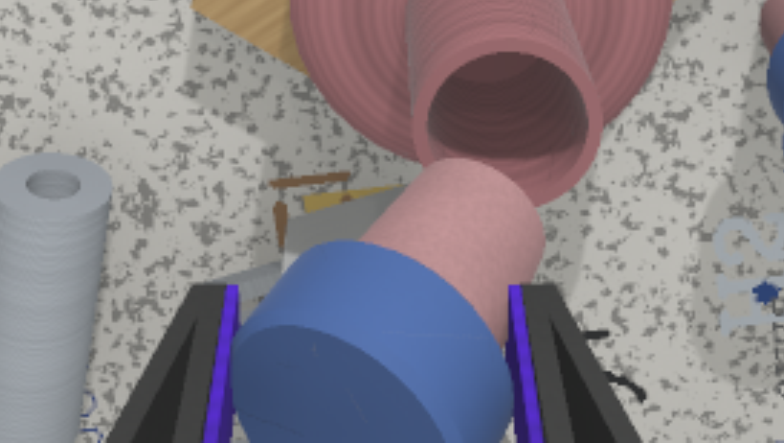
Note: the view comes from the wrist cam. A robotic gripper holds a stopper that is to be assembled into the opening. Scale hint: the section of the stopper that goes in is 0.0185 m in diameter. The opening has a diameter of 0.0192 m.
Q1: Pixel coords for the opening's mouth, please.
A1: (507, 126)

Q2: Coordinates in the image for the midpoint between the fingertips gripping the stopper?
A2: (373, 320)

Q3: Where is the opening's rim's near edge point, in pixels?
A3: (495, 52)

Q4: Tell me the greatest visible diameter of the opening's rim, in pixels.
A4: 161 px

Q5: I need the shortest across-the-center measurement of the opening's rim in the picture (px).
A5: 146 px

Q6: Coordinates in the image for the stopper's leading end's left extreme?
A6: (413, 208)

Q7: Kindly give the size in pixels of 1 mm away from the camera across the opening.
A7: 7.7

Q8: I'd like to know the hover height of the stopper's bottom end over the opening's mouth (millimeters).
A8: 10.4 mm

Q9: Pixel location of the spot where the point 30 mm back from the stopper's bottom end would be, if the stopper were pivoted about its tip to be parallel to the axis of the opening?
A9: (504, 412)

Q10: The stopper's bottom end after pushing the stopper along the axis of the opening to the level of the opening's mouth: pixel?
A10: (470, 171)

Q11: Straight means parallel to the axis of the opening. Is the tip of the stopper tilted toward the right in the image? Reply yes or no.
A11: yes

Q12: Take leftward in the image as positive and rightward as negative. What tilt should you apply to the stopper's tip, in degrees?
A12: 29°

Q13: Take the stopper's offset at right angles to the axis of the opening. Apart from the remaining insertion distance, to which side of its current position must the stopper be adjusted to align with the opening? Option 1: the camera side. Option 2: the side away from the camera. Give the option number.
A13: 1

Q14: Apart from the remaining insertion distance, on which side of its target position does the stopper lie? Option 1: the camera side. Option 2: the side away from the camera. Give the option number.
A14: 2

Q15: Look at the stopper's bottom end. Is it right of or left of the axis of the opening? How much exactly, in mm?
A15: Left, 5.3 mm

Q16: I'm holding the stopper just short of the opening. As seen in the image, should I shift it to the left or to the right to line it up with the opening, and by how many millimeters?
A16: To the right, 5.3 mm

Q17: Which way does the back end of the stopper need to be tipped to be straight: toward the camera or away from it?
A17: The back end needs to be tipped toward the camera.
